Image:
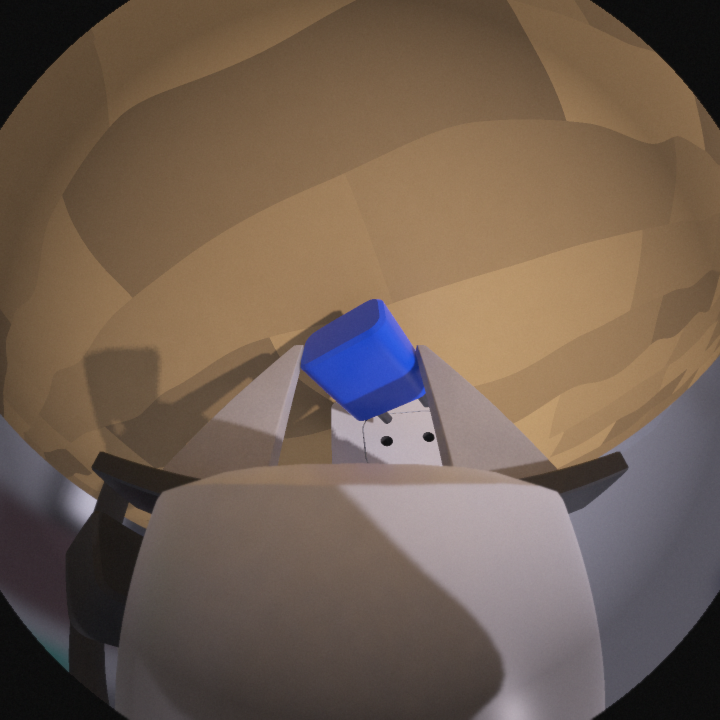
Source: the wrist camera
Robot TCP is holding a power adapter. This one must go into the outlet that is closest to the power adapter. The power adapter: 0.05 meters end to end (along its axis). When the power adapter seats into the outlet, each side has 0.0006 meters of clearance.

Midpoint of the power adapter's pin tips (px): (407, 412)
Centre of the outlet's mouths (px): (408, 439)
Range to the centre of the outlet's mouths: 11.9 cm
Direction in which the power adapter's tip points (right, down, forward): [0.55, 0.64, 0.54]
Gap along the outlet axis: 10 mm
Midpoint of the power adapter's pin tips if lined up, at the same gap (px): (411, 425)
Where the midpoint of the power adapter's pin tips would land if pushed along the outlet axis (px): (404, 426)
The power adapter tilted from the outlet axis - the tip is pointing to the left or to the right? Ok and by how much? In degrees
31° right
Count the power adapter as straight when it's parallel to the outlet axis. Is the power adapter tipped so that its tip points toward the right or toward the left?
Its tip points toward the right.
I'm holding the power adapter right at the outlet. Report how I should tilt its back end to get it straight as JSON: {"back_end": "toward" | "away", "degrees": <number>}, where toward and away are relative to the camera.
{"back_end": "away", "degrees": 12}
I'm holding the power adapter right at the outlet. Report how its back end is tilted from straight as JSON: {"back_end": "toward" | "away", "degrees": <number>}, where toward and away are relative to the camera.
{"back_end": "toward", "degrees": 12}
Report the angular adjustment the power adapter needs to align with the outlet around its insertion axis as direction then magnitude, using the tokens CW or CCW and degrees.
CCW 4
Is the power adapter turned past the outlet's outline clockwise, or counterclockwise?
clockwise
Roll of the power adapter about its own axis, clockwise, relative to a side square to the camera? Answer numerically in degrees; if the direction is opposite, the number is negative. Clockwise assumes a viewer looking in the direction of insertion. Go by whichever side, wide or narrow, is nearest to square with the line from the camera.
24
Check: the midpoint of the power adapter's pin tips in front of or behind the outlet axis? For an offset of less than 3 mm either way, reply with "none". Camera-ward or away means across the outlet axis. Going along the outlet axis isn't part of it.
Behind
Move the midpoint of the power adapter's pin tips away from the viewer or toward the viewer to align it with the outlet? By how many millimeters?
6 mm toward
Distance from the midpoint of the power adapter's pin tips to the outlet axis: 7 mm
